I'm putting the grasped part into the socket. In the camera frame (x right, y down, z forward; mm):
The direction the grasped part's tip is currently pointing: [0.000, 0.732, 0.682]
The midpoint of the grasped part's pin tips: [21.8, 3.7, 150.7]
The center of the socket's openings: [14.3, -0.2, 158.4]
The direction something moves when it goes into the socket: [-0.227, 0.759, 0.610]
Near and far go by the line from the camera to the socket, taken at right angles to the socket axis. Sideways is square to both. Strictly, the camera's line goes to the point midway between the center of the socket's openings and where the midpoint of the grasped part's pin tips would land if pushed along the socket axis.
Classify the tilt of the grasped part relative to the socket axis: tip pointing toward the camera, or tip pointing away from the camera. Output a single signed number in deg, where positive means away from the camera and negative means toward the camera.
8

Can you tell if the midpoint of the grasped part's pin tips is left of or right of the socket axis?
Right

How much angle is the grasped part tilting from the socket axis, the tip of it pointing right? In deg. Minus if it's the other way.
11

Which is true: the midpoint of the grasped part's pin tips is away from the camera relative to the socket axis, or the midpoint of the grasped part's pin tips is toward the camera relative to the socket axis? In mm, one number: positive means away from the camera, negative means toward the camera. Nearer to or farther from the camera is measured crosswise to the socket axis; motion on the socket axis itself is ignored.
-6
